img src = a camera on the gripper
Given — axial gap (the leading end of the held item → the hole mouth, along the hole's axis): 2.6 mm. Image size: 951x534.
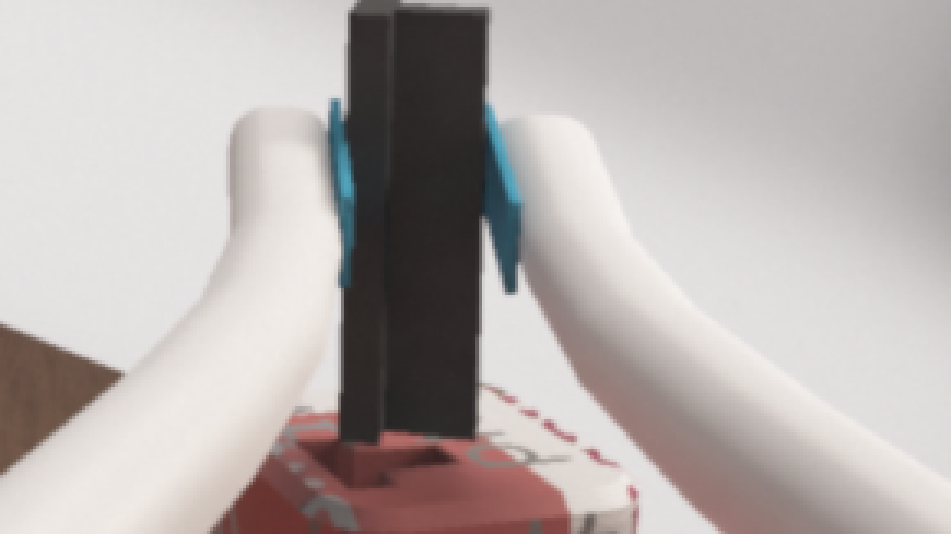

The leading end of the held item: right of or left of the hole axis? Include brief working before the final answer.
Leading end at [410, 426], hole at [385, 458]
Gap along the axis ≈ 2.6 mm
Pushed straight in, it lands at [409, 463]
Its miss has a component of 24.7 px right
Scale that way ≈ 14.5 px/mm
Offset = 24.7 / 14.5 = 1.7 mm
Answer: right
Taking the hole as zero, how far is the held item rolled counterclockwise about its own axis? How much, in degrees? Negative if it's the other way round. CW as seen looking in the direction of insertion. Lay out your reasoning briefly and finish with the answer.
Across its leading end, its midline runs from [345, 419] to [477, 433]
Matched to the hole, that would run from [350, 432] to [469, 421]
So it's rolled about 31° clockwise
Answer: -31
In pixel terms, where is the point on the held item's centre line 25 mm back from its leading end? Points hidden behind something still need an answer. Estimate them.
[419, 71]
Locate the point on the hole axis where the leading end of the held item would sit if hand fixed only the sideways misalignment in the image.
[386, 421]
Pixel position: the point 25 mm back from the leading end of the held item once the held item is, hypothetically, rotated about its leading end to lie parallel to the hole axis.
[419, 71]
